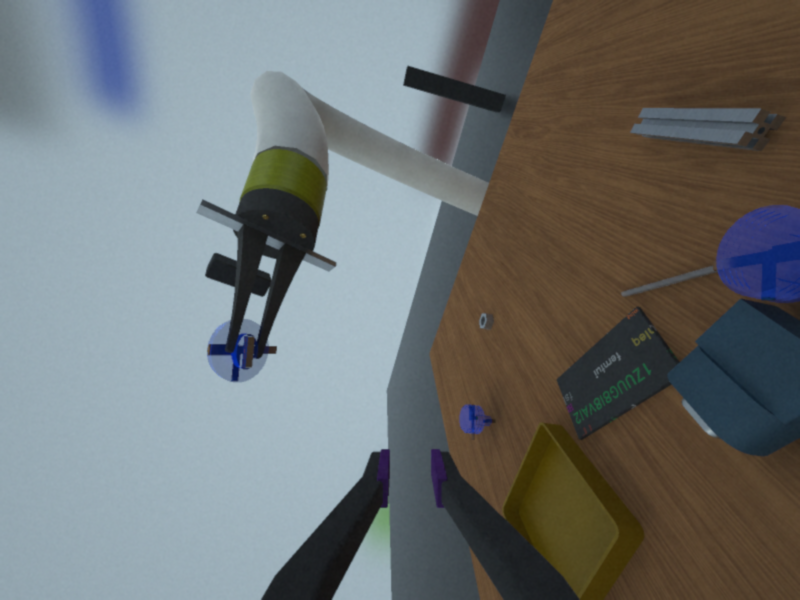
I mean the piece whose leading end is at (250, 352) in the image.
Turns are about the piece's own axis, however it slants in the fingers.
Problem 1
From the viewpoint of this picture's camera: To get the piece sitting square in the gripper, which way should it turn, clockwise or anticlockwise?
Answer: clockwise
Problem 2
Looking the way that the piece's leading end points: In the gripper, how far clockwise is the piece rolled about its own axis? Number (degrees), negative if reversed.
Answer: 14
